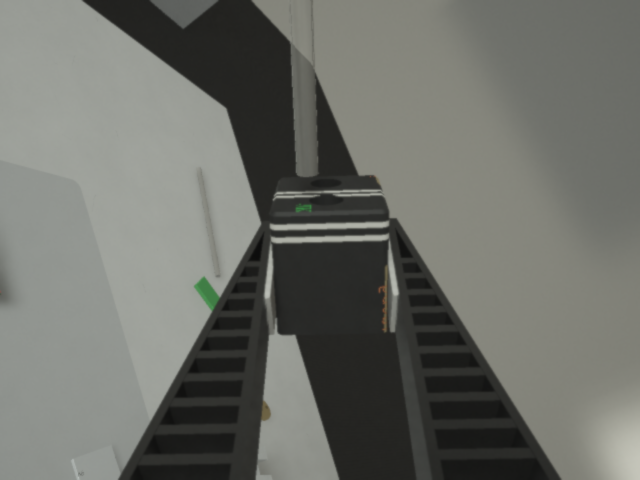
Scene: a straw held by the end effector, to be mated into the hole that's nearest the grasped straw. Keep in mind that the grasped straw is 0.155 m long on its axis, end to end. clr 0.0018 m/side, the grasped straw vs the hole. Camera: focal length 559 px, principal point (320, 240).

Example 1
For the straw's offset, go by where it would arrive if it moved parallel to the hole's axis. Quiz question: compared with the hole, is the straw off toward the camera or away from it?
Away from it
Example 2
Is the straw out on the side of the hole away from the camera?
Yes
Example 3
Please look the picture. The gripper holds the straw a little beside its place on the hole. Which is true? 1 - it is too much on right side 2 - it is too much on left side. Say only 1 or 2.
2
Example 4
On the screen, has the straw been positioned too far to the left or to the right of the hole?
It has been positioned too far to the left.
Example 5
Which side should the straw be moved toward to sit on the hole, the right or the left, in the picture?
right
